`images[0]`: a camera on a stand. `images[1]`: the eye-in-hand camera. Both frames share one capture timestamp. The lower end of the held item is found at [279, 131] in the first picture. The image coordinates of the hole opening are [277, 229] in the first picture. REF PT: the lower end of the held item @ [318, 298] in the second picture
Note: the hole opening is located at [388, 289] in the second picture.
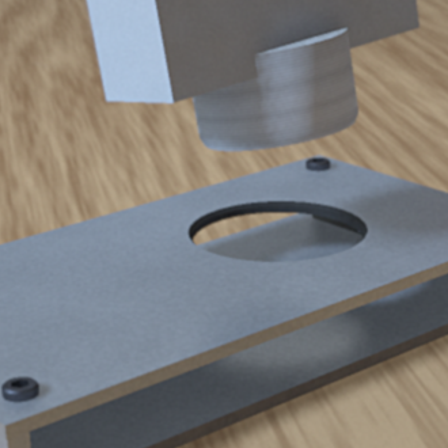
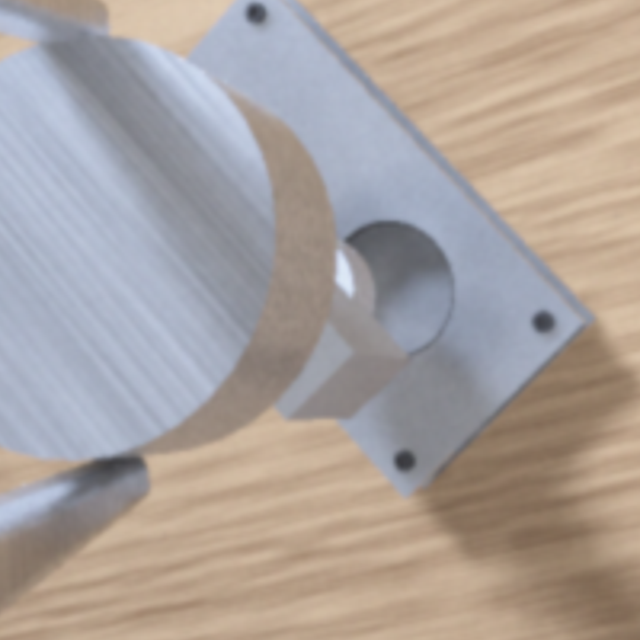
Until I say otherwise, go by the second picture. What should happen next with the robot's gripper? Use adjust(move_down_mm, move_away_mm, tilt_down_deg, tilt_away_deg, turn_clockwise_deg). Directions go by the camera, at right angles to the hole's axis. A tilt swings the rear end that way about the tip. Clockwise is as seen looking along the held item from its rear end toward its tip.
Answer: adjust(0.1, -6.8, 8, 5, 0)
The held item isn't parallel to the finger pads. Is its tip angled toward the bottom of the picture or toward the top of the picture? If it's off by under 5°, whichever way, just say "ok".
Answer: down
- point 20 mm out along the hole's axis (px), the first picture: [276, 101]
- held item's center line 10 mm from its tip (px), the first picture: [268, 62]
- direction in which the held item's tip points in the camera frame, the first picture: [0.17, 0.94, 0.31]
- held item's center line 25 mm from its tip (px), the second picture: [261, 286]
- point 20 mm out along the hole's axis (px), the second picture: [345, 295]
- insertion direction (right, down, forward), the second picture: [0.28, -0.04, 0.96]
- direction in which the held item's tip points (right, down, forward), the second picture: [0.21, 0.11, 0.97]
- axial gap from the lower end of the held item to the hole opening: 17.4 mm
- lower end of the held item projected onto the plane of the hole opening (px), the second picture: [357, 293]
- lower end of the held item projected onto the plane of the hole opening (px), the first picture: [280, 245]
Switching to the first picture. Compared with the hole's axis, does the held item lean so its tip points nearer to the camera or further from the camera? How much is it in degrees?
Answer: 5° nearer
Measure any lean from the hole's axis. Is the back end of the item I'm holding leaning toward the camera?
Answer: No.
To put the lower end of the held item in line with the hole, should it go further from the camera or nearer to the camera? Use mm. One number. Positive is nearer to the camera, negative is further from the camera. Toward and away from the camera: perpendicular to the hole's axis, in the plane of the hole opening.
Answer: -6.8
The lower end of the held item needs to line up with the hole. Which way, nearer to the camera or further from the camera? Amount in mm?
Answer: 6.8 mm further
